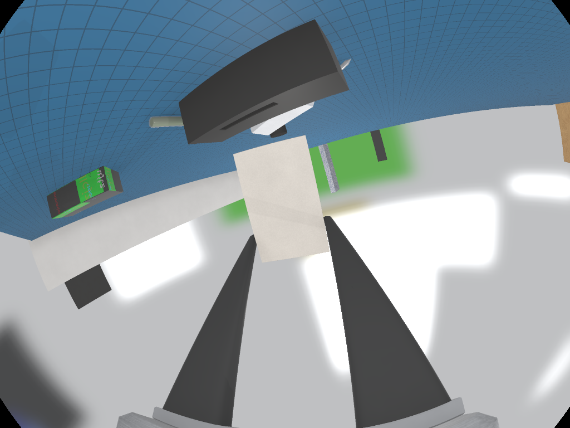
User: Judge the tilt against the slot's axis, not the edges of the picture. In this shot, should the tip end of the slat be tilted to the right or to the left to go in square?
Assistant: It should be tilted to the left.
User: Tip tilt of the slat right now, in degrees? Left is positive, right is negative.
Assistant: -3°
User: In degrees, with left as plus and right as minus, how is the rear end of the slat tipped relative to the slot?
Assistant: +3°
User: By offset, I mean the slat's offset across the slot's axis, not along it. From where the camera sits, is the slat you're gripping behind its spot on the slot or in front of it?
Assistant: In front
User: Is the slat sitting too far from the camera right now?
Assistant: No
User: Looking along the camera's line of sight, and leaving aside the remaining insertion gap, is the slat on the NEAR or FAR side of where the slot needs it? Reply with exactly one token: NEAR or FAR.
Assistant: NEAR
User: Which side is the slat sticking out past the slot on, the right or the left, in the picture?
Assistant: right
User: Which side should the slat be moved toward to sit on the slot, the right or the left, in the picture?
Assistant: left
